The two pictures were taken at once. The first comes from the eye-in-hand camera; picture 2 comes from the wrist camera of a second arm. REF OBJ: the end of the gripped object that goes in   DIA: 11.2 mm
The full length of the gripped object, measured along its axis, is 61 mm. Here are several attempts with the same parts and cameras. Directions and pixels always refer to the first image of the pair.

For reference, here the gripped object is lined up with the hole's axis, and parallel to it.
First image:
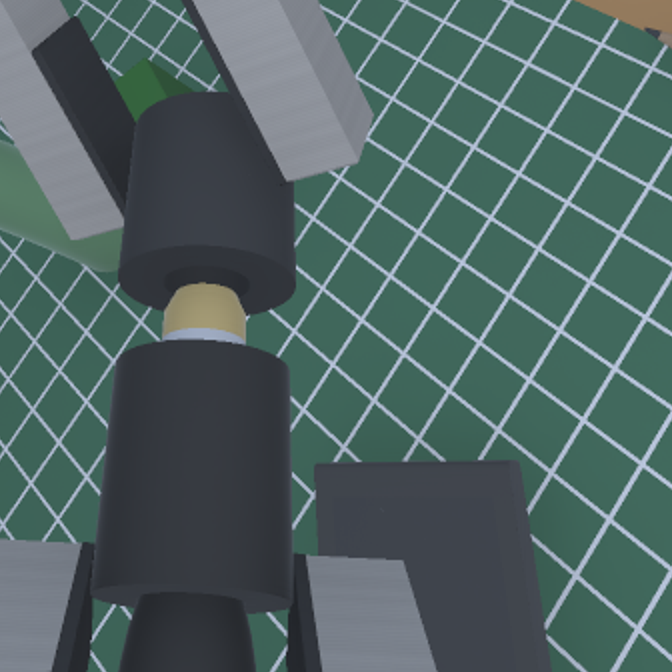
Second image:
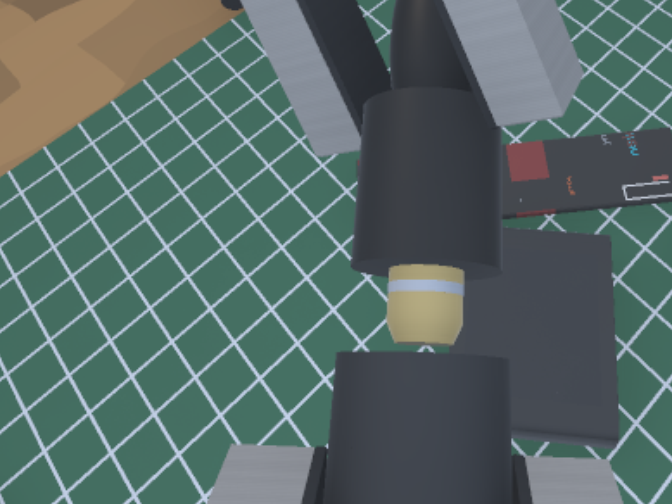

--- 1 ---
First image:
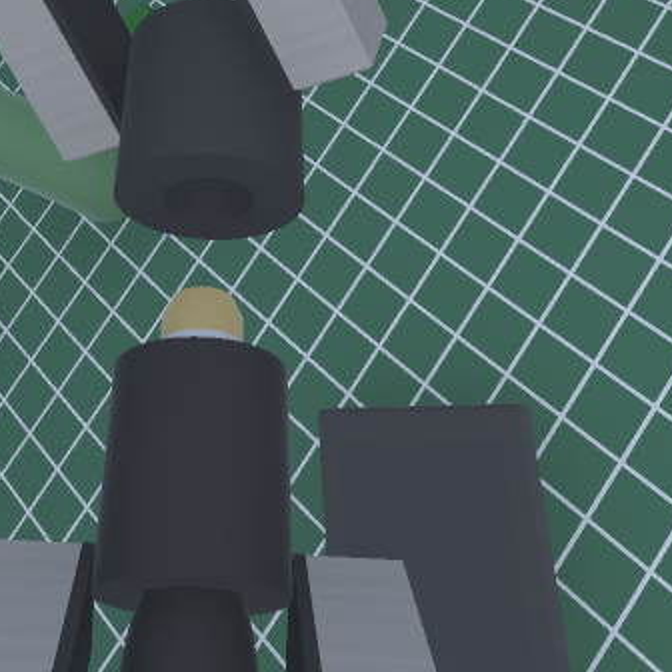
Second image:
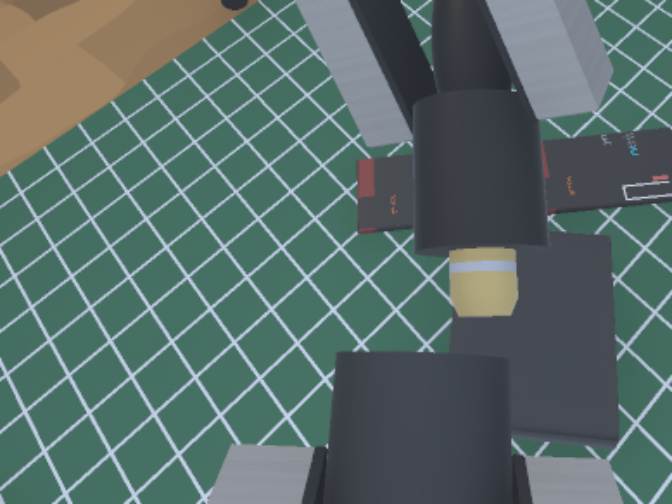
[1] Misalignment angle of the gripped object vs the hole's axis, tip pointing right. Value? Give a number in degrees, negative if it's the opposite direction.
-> -1
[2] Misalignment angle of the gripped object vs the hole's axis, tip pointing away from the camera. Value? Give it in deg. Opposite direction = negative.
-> +5
